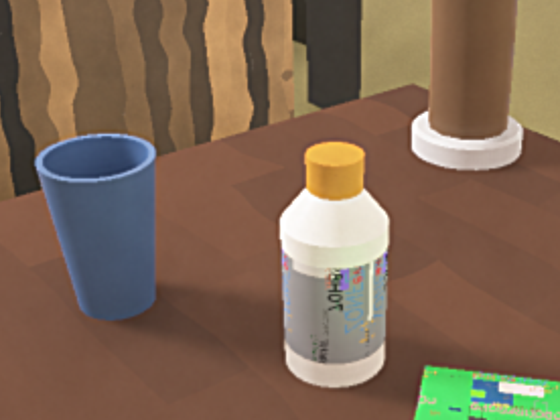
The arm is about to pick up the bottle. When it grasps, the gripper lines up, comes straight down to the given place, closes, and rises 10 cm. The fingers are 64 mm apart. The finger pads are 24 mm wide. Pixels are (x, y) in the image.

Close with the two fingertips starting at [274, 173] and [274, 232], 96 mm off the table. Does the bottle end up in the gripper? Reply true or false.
false
